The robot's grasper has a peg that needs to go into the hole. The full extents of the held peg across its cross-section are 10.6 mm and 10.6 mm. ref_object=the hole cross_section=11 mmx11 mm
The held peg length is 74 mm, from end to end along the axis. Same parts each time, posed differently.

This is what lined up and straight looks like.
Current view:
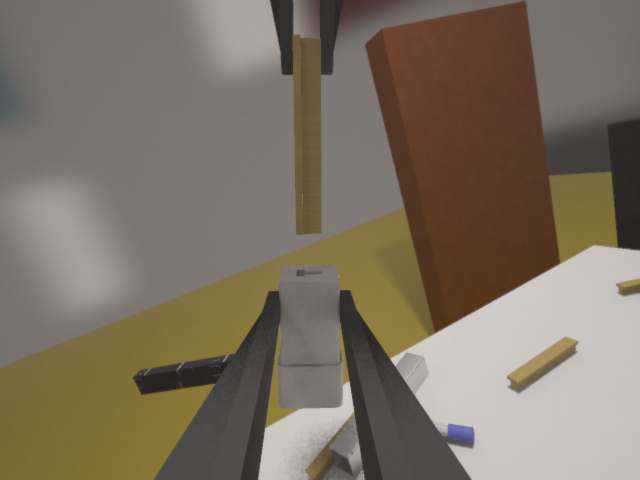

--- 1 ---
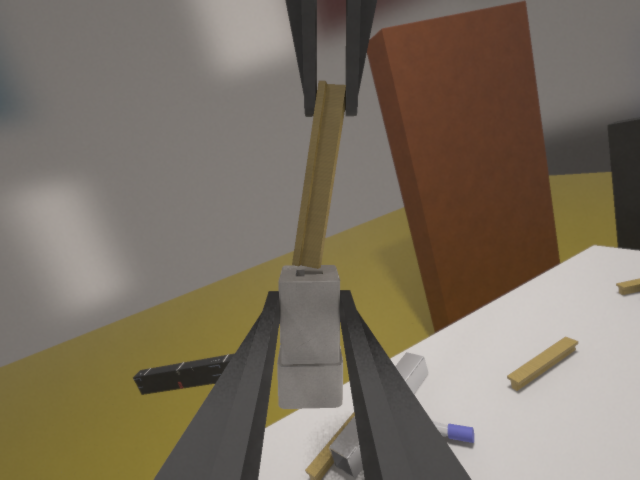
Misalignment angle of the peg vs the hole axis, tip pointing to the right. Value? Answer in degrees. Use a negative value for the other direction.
-9.0
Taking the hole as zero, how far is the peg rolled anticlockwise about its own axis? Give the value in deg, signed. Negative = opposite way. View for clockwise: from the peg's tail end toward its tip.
-17.3
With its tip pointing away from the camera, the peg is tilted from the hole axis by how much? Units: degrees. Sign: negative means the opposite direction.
-5.2
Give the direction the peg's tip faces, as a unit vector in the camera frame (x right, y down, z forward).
[-0.15, 0.98, 0.09]

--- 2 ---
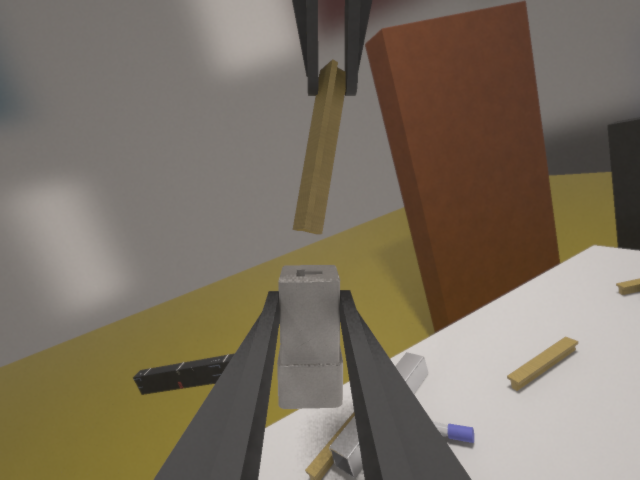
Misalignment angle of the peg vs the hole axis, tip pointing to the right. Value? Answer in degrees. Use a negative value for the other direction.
-10.0
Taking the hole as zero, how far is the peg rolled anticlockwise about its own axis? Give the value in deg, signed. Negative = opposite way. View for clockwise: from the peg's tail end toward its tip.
28.3
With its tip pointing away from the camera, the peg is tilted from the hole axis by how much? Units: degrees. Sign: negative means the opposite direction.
-17.0
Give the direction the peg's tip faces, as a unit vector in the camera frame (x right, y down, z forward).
[-0.16, 0.98, -0.11]

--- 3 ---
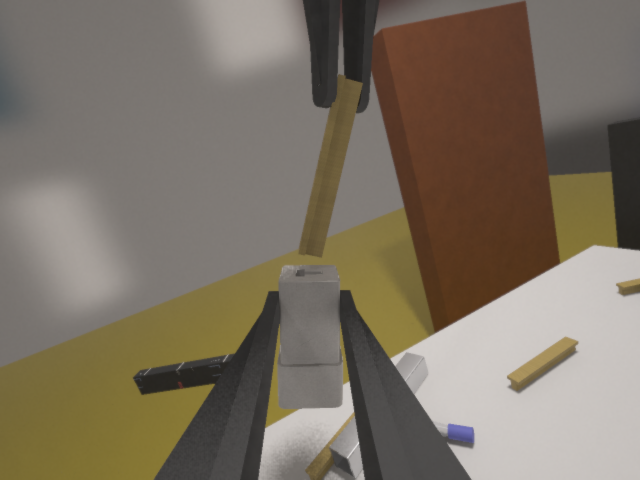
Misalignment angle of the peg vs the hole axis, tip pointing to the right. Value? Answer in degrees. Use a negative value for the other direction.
-13.2
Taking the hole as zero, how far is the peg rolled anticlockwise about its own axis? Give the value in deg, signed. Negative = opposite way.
1.7
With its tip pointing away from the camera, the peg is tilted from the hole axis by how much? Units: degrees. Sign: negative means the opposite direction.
-1.6
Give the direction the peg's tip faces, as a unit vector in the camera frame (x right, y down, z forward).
[-0.22, 0.96, 0.15]

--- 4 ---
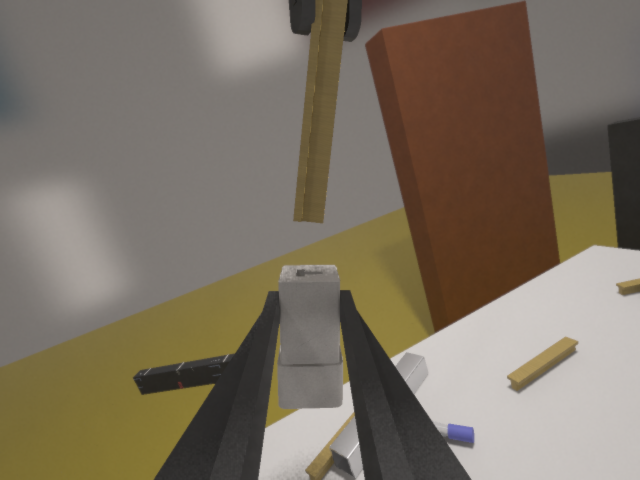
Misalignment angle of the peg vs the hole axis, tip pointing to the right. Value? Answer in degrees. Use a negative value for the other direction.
-6.4
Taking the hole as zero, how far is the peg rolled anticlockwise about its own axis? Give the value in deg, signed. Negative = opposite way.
-3.7
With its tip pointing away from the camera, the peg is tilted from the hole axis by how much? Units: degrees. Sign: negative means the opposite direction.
-1.4
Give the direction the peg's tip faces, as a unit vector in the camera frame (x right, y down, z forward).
[-0.11, 0.98, 0.16]

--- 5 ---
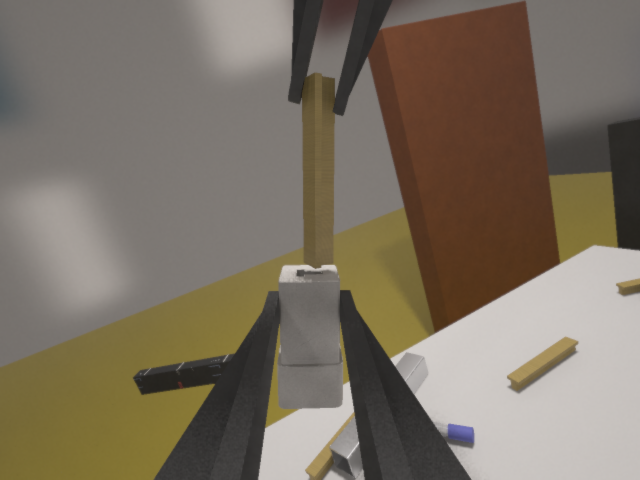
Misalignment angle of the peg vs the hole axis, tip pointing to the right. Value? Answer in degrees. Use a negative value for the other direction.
-0.2
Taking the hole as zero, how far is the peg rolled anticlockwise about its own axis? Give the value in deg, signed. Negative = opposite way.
27.8
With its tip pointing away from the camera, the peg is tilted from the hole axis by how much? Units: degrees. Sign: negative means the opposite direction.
1.5
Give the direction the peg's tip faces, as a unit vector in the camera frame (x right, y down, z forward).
[0.00, 0.98, 0.21]

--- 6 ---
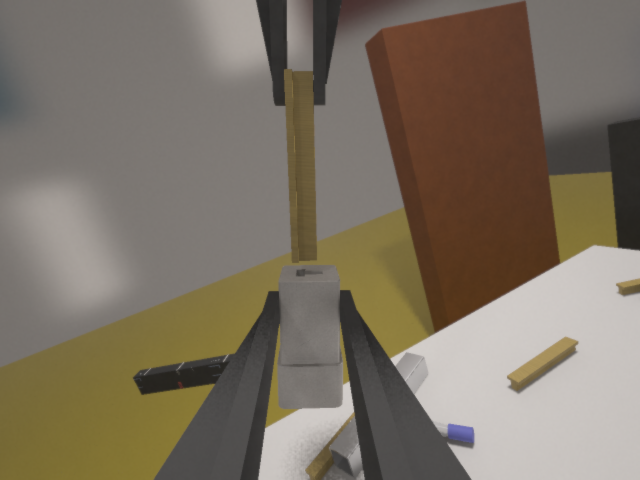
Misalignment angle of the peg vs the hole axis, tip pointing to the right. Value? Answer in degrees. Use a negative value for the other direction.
1.0
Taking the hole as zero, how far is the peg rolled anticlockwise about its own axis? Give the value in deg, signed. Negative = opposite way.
-2.4
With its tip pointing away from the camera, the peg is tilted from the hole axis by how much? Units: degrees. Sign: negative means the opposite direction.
2.5
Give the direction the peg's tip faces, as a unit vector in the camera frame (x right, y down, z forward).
[0.02, 0.97, 0.23]

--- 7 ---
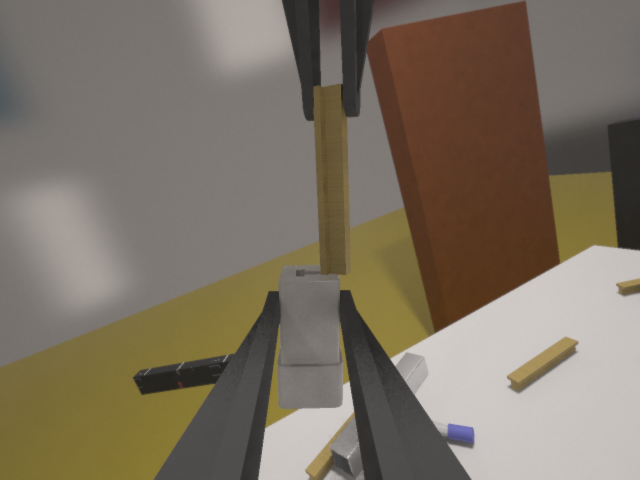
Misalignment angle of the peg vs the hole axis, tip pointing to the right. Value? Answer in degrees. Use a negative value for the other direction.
2.2
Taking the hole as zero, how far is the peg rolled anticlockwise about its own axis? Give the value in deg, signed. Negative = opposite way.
-32.3
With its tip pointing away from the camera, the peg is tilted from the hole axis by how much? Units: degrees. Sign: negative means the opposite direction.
0.2
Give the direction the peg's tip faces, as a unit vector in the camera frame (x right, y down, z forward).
[0.04, 0.98, 0.19]
